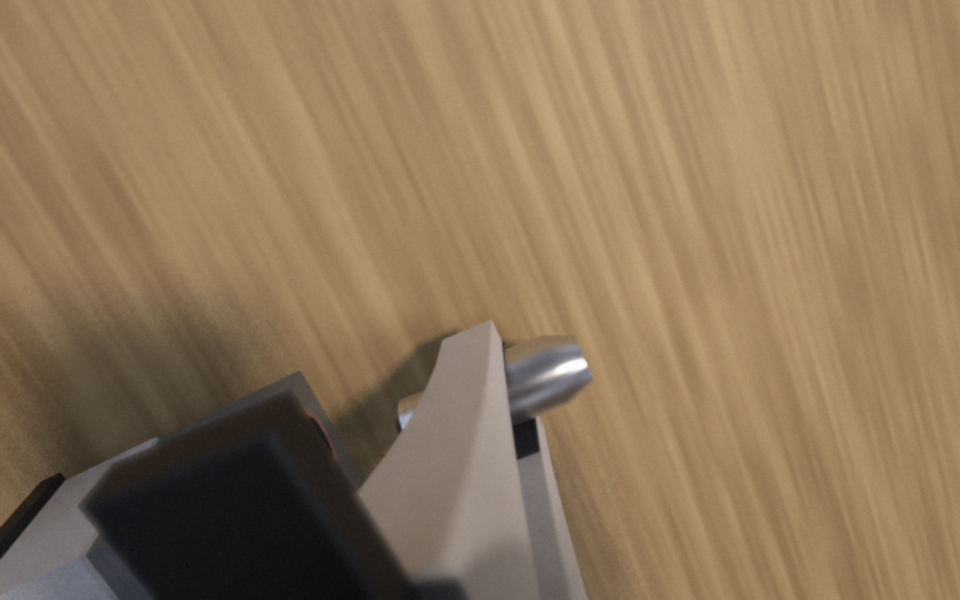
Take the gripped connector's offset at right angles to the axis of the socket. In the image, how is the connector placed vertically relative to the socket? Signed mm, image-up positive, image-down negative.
-5.5 mm

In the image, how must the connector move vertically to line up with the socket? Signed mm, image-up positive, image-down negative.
+5.5 mm

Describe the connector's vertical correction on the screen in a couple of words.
Move it up

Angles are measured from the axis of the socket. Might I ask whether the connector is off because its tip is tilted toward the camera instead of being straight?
No

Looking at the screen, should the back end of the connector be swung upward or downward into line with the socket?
upward

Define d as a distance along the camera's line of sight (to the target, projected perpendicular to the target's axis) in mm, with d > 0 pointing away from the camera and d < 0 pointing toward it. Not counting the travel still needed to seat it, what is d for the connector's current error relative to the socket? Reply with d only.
3.0

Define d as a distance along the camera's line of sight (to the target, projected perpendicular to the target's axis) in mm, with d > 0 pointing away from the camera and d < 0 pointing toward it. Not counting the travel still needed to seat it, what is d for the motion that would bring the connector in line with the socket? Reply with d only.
-3.0

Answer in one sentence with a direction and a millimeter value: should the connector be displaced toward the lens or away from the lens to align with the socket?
It should be displaced 3.0 mm toward the lens.
